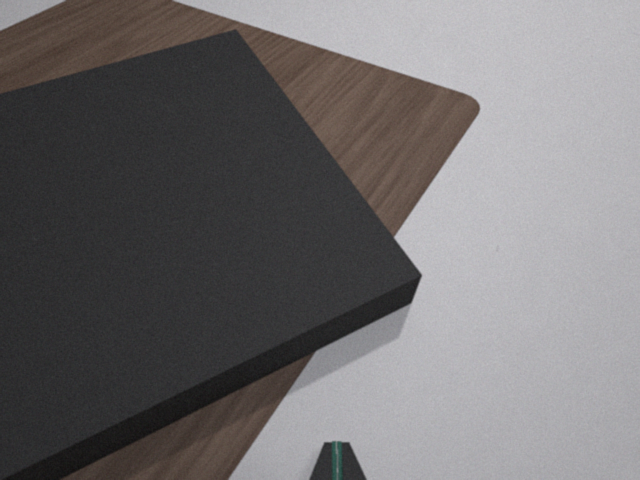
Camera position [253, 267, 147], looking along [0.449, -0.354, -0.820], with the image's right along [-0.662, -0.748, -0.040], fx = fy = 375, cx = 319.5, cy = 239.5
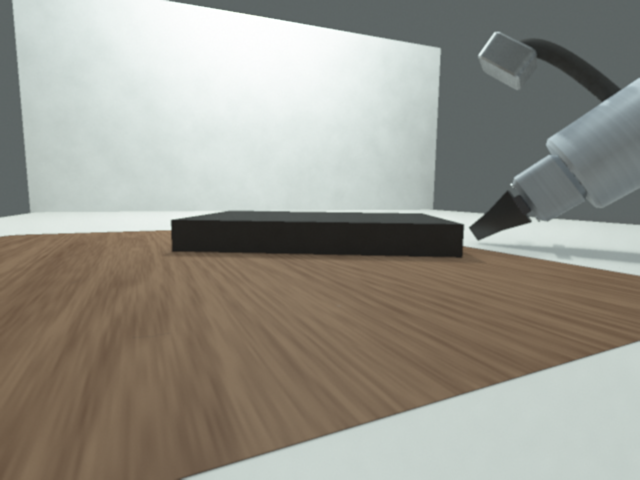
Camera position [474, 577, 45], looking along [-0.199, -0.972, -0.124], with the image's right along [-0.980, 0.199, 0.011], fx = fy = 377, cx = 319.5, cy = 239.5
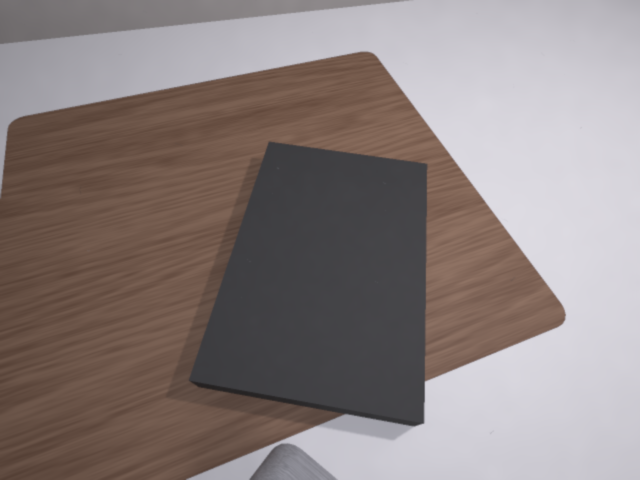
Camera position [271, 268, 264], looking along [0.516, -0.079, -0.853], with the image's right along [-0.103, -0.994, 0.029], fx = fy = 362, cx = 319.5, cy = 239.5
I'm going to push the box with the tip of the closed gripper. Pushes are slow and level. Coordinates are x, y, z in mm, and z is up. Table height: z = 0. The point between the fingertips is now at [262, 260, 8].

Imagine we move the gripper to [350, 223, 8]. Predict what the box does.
It slides, and turns counterclockwise by about 10° (seen from above).

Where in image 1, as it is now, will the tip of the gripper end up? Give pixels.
[264, 233]

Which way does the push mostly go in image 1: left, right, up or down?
up

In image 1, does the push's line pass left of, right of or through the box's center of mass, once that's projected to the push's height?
Right of it
